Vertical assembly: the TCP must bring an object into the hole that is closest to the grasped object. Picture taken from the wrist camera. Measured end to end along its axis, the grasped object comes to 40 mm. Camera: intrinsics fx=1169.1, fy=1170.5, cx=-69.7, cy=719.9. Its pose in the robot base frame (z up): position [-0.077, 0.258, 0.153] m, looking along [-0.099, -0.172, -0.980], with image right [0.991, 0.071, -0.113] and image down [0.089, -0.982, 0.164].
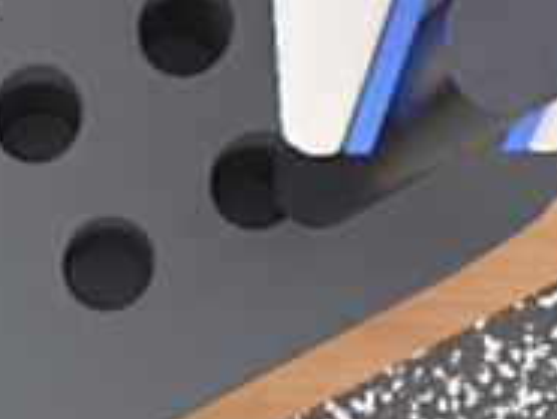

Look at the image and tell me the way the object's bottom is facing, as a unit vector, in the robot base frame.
[-0.09, 0.06, -0.99]

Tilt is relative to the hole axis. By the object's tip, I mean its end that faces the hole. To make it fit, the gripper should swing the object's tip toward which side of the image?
Right

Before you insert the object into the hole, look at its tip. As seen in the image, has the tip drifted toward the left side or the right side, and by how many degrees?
The left side, 5 degrees

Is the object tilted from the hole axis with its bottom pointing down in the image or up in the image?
up

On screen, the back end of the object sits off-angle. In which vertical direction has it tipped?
Down

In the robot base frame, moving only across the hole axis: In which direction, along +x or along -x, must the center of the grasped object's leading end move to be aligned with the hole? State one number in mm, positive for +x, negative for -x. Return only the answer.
-5.0

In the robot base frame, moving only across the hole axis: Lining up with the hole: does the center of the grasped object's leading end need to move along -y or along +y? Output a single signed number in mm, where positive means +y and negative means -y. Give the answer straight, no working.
1.6

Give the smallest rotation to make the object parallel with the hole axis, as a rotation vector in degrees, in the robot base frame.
[-4, -5, 0]

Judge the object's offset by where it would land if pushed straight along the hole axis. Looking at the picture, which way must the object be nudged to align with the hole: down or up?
Up

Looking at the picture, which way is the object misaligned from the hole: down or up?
Down
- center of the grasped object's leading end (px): (323, 176)
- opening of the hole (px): (257, 180)
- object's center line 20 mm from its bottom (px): (400, 119)
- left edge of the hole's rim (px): (209, 182)
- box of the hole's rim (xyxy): [209, 130, 306, 230]
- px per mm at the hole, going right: 10.2
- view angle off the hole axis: 17°
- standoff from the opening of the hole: 8.0 mm
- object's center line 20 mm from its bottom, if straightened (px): (379, 100)
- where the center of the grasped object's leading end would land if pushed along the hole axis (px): (305, 199)
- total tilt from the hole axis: 6°
